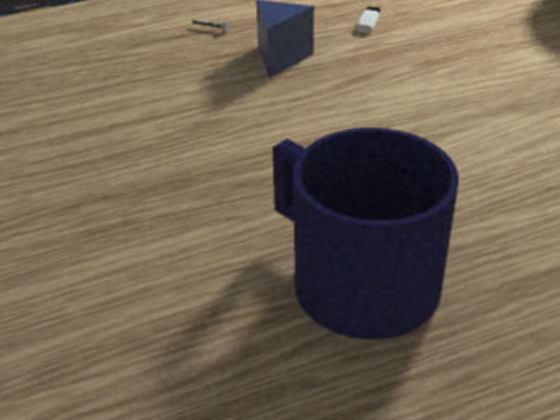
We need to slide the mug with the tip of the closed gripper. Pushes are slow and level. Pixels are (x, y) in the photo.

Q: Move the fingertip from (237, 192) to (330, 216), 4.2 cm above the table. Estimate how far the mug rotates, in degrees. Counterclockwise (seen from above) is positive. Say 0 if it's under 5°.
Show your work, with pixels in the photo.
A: In the photo, it goes mostly right.
The center of mass is at (362, 237). Projected to the push's height, it's at (363, 224).
The push's line passes through the center of mass.
Pushing right, through the center of mass, slides it with almost no turn.
Answer: 0
